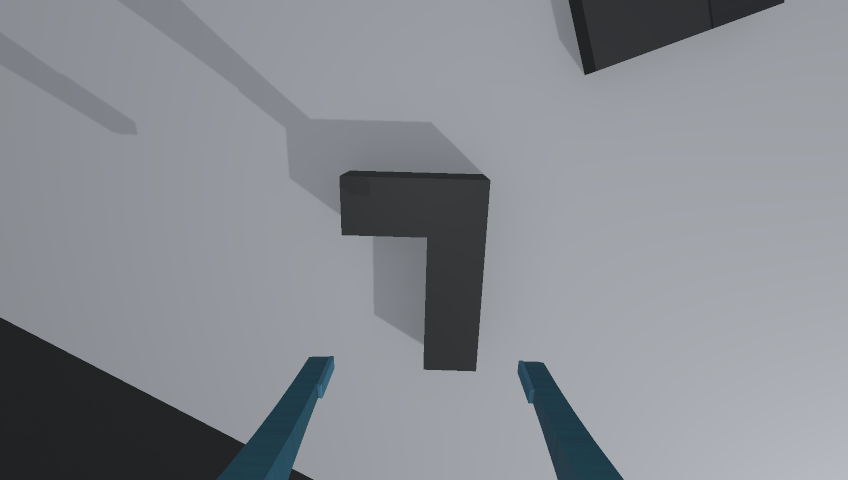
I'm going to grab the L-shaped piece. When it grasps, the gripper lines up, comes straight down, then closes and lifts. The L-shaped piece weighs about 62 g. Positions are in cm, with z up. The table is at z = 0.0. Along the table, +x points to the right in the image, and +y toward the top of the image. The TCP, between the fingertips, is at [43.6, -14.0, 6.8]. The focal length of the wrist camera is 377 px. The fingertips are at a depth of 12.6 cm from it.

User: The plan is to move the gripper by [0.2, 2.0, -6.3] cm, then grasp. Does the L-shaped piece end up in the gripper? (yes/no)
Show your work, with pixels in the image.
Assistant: Open fingertips: [368, 247] and [495, 250]
Their height above the table: 0.5 cm
Way in: clear.
The fingers overlap it by 1.6 cm from their tips.
Width at the pads: 2.5 cm
Once gripped, the pads press on it head-on.
Weight: about 62 g
Center of mass: [434, 253], 0.8 cm horizontally from the middle of where it's gripped
The pads can hold that.
Answer: yes

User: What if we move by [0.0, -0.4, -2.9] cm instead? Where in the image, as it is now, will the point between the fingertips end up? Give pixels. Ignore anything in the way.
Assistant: [426, 329]

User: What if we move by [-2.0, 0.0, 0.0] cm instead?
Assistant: [366, 363]

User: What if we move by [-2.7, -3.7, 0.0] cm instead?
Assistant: [349, 451]

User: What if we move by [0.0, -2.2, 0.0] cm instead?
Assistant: [425, 417]

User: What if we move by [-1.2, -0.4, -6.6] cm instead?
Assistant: [402, 292]

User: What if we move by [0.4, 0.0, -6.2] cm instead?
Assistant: [434, 288]

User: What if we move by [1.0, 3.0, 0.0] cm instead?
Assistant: [459, 279]

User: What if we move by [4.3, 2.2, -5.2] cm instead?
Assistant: [523, 253]
